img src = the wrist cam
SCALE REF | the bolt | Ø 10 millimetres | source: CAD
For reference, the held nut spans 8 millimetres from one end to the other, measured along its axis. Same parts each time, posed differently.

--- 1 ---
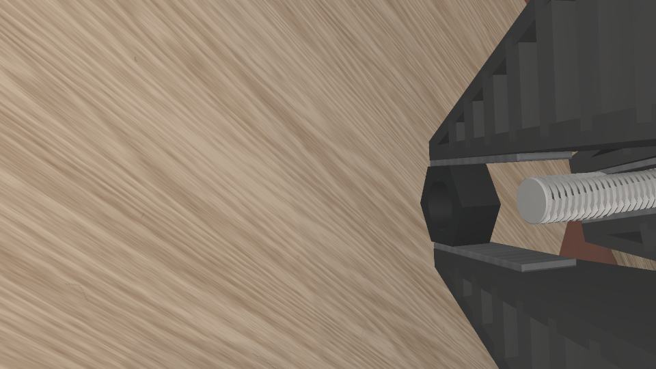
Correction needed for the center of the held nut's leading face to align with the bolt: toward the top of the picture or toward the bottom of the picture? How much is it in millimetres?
0.6 mm down
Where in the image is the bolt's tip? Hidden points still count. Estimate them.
[530, 200]

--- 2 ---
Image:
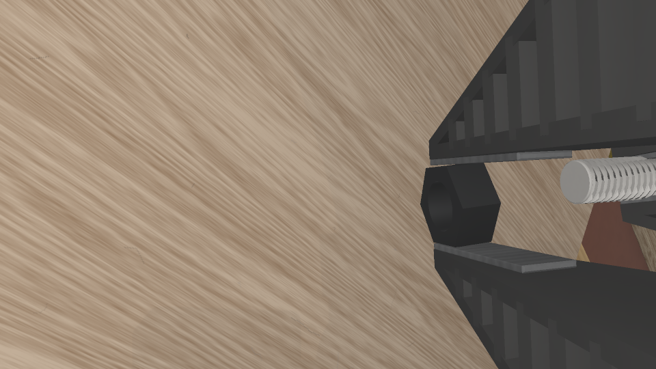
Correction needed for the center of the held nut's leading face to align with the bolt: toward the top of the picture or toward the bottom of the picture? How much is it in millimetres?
2.7 mm up
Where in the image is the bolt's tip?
[574, 182]
